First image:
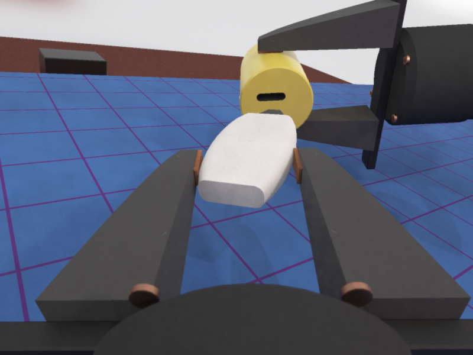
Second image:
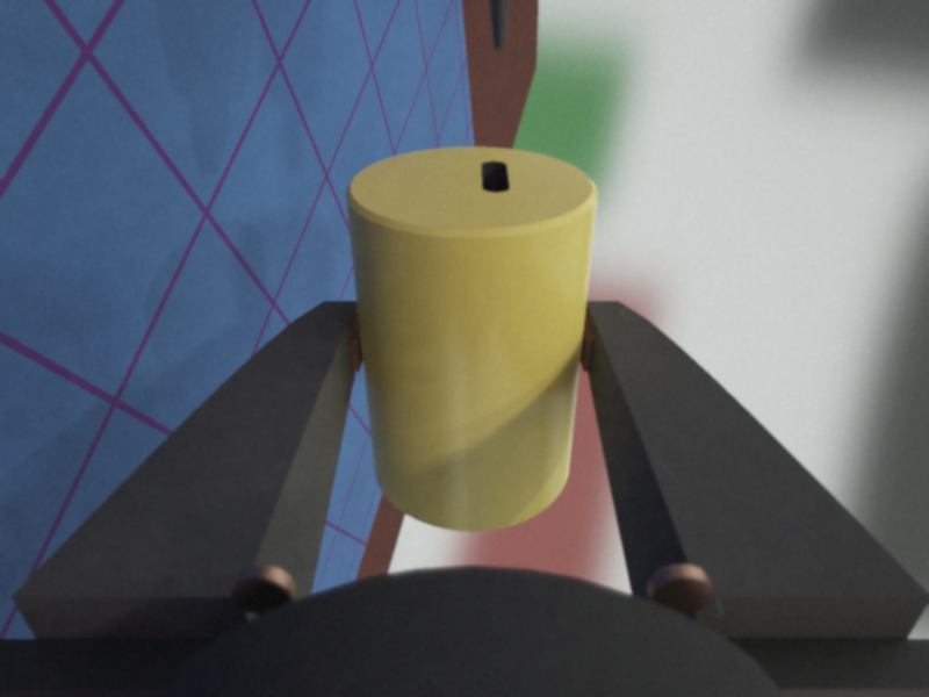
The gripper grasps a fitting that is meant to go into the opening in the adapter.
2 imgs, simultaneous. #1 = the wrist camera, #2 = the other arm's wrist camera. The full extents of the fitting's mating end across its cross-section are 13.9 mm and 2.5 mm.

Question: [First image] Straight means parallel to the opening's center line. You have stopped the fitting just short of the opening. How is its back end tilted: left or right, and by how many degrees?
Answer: Left, 16°
